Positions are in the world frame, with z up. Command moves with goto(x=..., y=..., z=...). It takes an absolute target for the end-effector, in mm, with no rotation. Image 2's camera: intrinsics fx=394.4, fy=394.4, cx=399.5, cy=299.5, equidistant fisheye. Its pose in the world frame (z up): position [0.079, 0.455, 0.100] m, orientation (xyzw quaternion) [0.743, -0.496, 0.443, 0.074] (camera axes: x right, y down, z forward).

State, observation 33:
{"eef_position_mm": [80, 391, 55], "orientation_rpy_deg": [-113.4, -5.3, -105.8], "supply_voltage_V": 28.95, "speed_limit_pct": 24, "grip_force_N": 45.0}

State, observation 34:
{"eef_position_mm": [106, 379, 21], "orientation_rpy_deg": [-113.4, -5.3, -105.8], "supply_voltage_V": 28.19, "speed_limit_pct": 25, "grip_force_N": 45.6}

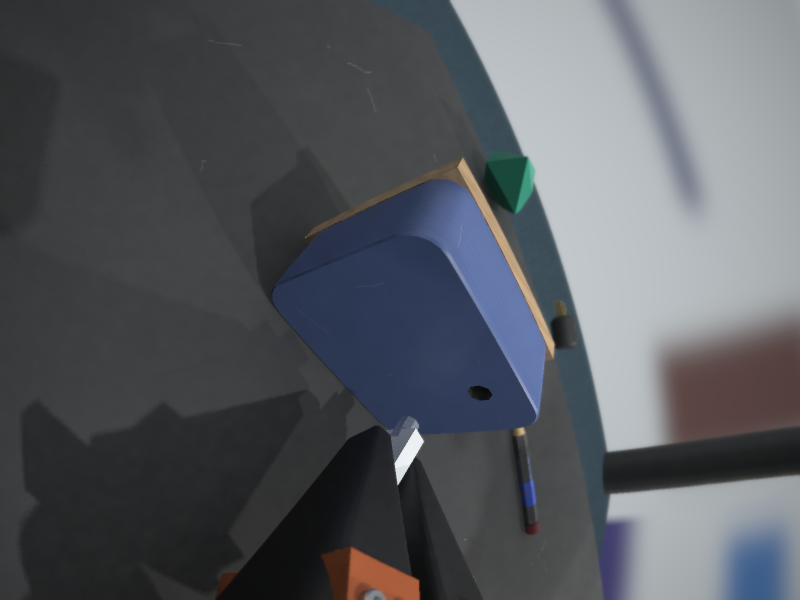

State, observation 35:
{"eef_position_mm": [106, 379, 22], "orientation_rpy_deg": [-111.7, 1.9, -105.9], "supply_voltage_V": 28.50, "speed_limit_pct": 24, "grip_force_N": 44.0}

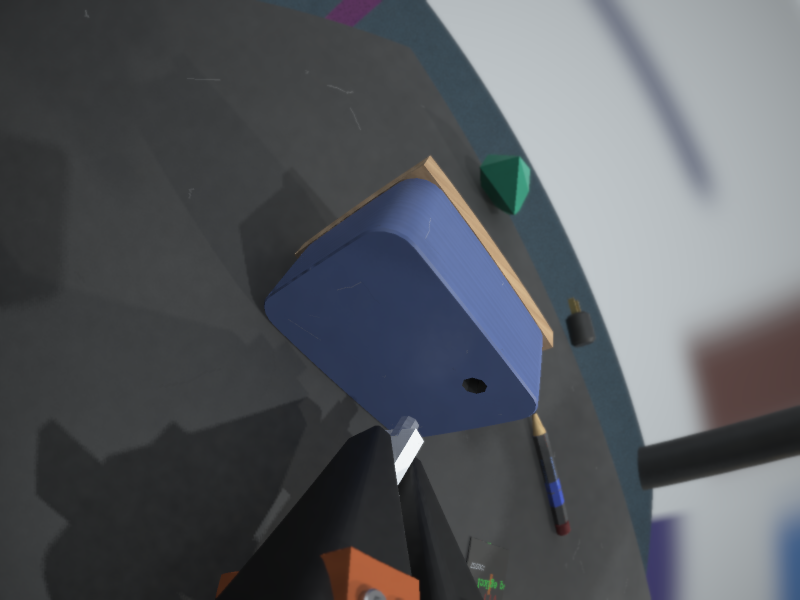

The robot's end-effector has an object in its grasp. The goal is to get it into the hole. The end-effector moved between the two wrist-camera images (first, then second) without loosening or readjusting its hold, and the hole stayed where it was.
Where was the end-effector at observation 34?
[106, 379, 21]

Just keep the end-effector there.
goto(x=106, y=379, z=22)
